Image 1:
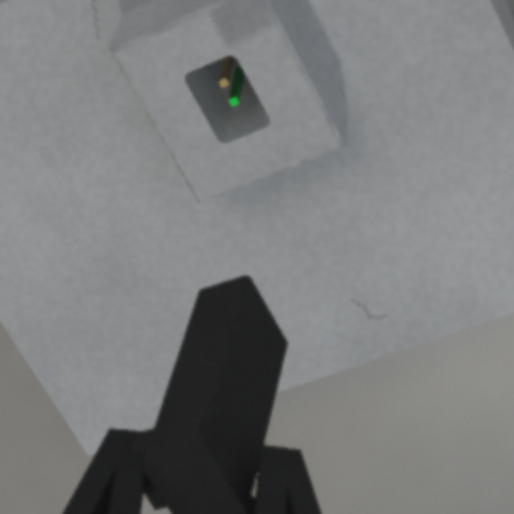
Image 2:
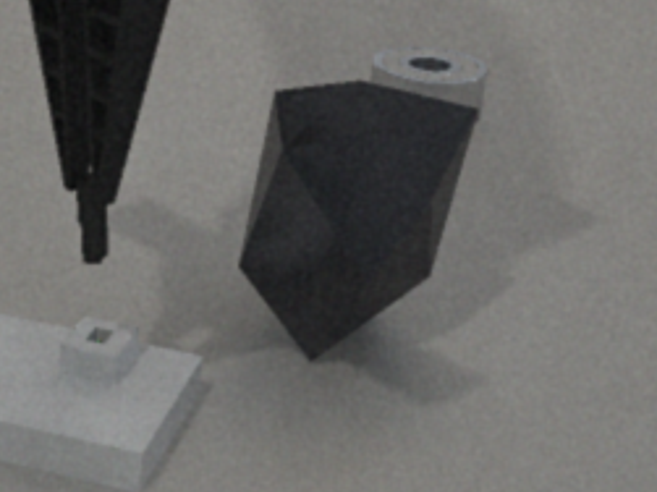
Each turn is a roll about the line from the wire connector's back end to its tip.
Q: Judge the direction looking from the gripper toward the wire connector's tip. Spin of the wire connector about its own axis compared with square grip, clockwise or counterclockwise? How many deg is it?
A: Counterclockwise, 32°
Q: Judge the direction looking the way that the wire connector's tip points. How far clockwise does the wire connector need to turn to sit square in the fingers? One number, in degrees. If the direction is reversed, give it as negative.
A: 32
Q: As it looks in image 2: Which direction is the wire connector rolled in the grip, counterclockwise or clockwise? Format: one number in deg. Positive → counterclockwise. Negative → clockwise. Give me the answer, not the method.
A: 32
